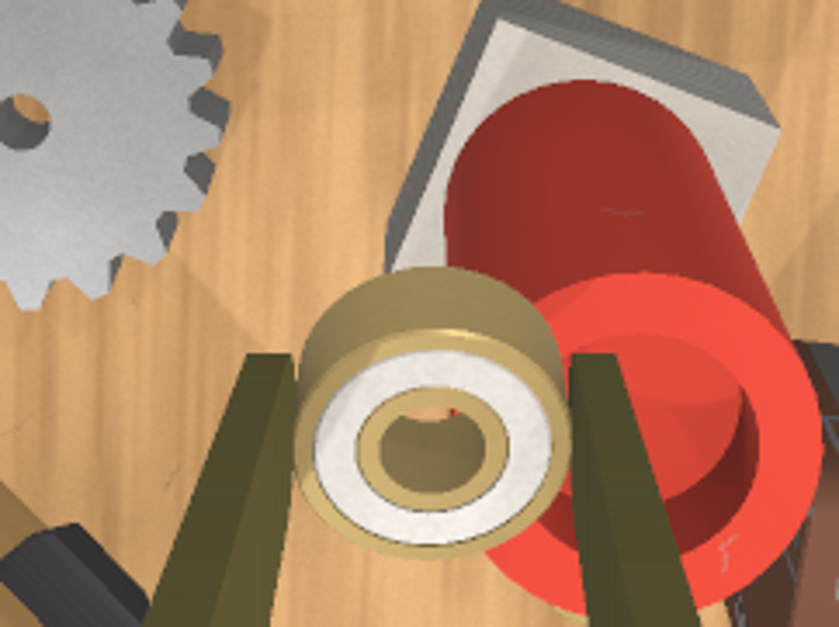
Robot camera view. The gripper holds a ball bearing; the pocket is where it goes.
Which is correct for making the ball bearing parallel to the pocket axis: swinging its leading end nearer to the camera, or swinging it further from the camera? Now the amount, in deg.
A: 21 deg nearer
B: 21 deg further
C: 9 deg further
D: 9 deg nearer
C

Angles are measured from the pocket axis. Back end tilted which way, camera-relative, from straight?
Away from the camera.

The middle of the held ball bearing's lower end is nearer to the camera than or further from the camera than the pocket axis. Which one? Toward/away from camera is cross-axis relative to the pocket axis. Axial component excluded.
nearer

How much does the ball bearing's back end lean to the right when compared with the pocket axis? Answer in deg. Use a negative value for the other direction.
0
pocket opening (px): x=636, y=449
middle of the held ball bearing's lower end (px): x=430, y=379
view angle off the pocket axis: 35 deg
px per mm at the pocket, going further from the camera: 9.8
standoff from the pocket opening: 9.0 mm
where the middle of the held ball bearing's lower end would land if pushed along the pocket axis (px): x=430, y=323
